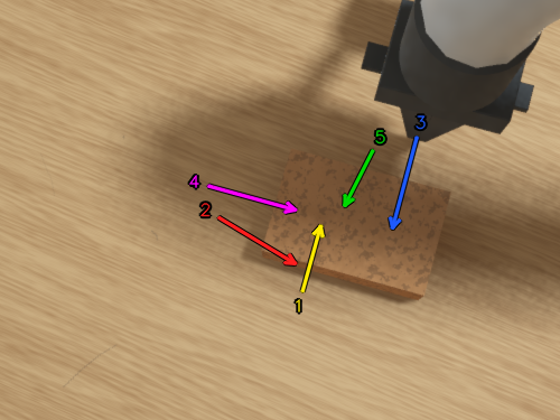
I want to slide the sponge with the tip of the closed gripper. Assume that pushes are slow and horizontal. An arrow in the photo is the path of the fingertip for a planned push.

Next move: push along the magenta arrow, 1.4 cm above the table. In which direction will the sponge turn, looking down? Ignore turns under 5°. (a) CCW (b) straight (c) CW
b
